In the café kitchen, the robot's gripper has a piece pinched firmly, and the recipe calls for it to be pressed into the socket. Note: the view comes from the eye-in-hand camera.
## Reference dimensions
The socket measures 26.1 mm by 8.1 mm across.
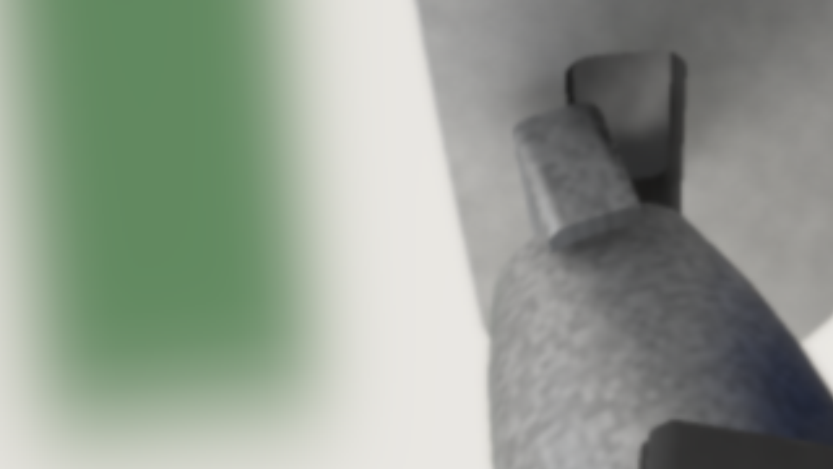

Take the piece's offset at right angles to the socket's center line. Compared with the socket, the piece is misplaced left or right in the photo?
Left
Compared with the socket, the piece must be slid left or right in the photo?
Right
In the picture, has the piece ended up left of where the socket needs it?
Yes
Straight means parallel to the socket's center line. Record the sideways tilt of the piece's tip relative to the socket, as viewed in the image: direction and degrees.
Left, 13°
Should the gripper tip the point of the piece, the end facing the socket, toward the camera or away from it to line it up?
Toward the camera
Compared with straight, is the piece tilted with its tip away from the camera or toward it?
It's tilted with its tip away from the camera.
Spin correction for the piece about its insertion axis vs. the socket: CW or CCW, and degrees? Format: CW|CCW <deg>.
CW 2
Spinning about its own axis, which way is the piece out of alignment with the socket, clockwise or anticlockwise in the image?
It's out anticlockwise.
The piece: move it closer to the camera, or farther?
Closer
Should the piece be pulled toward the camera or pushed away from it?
pulled
